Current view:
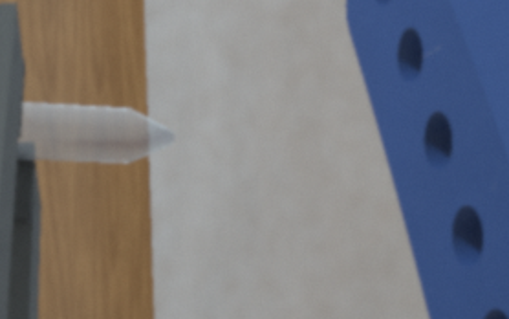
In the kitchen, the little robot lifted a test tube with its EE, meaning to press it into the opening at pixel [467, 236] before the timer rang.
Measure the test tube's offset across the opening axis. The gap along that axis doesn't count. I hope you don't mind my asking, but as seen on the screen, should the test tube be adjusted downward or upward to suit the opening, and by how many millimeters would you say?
Downward, 16.4 mm

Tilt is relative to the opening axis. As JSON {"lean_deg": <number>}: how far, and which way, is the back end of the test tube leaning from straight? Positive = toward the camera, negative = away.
{"lean_deg": 11.2}

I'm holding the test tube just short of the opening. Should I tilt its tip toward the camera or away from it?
Toward the camera.

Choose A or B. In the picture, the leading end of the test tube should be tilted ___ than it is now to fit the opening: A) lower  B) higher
B

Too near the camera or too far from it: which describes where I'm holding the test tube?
Too far from it.

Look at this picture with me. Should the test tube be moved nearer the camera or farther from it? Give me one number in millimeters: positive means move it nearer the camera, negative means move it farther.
+18.3 mm

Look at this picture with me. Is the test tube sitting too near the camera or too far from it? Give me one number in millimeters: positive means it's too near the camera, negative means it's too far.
-18.3 mm
